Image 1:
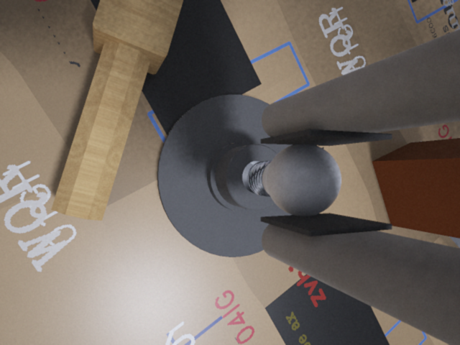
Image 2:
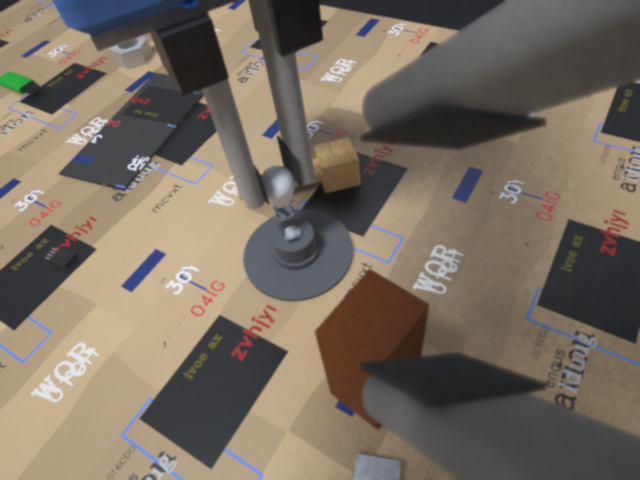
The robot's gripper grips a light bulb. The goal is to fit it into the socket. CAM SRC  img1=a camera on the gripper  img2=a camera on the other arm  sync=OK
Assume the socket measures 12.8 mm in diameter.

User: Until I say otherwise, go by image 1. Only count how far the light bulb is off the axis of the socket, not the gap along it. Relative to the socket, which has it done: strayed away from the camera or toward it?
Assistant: toward
